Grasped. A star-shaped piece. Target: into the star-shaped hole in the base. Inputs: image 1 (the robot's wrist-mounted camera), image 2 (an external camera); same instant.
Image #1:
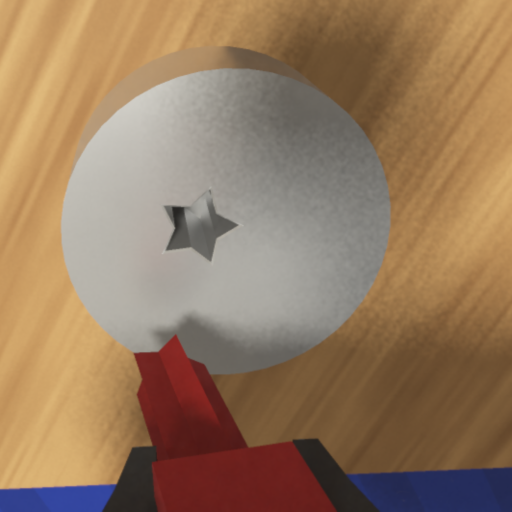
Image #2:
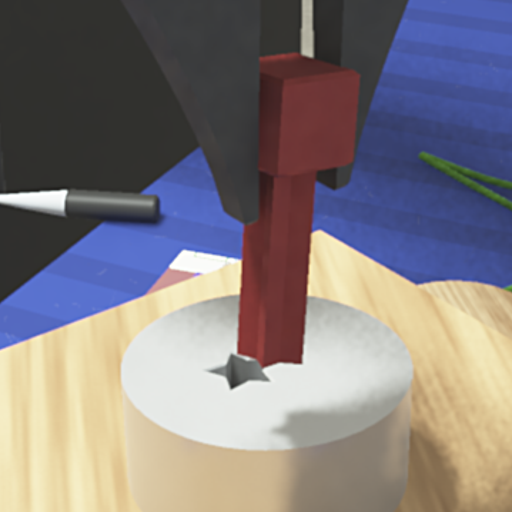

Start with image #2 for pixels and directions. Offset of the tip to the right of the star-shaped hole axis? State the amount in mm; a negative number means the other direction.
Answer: +6.9

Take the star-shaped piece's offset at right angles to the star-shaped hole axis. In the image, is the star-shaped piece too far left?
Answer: No

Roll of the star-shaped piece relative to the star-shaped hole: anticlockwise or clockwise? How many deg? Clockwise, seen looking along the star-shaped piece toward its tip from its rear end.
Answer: anticlockwise, 1°

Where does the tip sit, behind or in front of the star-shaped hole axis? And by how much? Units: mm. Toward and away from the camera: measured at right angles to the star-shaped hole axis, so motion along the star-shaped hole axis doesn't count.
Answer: in front, 23.3 mm

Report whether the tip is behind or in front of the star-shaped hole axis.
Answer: in front

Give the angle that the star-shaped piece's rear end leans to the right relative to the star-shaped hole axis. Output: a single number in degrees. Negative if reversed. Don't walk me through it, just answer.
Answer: +4

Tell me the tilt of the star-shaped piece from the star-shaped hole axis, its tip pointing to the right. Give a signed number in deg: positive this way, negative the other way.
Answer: -4

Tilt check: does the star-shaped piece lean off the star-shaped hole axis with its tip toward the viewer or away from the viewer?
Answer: toward

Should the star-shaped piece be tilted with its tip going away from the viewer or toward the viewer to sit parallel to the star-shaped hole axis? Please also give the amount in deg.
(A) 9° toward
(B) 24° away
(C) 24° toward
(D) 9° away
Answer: D
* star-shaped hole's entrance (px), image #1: [198, 227]
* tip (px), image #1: [166, 369]
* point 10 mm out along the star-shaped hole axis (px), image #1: [202, 246]
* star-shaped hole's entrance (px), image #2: [242, 369]
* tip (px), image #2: [272, 355]
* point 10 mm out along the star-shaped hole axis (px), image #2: [241, 333]
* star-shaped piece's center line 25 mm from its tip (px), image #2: [278, 247]
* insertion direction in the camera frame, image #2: [0.05, 0.85, 0.53]
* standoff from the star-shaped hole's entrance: 18.6 mm
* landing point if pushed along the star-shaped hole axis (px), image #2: [272, 425]
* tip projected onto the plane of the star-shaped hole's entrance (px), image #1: [162, 324]

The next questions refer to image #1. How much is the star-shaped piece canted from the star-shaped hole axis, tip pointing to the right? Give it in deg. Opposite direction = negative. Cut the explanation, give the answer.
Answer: -9
